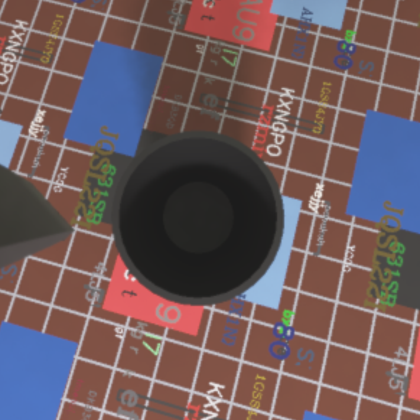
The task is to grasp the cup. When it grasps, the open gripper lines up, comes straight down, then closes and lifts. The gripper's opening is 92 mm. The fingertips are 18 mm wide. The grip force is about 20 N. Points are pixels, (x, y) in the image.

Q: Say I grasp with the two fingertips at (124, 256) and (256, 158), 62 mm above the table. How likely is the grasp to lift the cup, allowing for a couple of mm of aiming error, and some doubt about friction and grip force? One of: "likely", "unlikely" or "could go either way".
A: likely
